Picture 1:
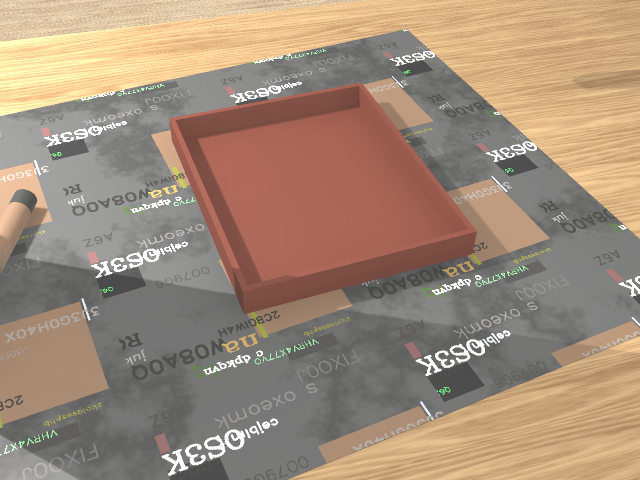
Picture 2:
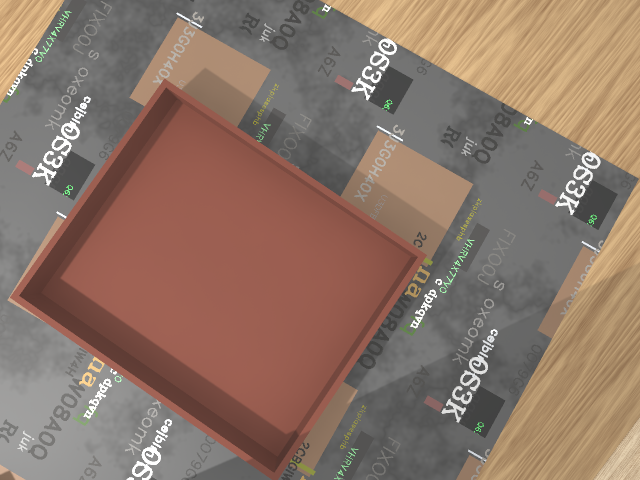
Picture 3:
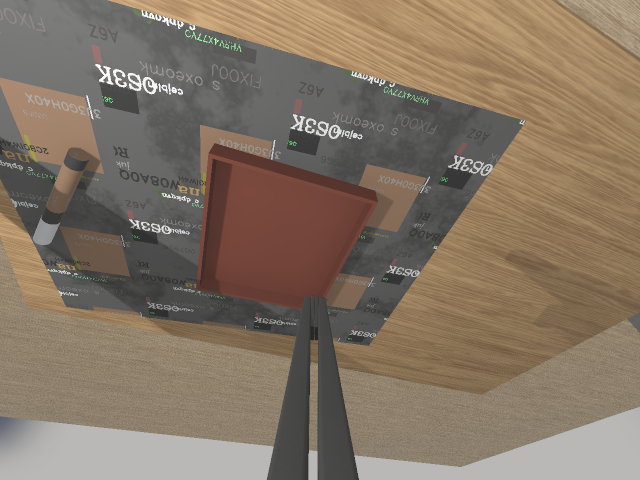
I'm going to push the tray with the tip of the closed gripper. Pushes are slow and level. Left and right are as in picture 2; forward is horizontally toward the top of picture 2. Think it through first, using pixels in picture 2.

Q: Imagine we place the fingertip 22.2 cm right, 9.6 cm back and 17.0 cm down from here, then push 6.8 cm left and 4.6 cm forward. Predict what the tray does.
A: Center of mass: (225, 274)
Path: (421, 307) to (315, 236)
Looking along the push, its line passes 5.3 cm right of the center of mass.
Pushing on the right turns it counterclockwise.
Answer: It slides, and turns counterclockwise by about 20° (seen from above).
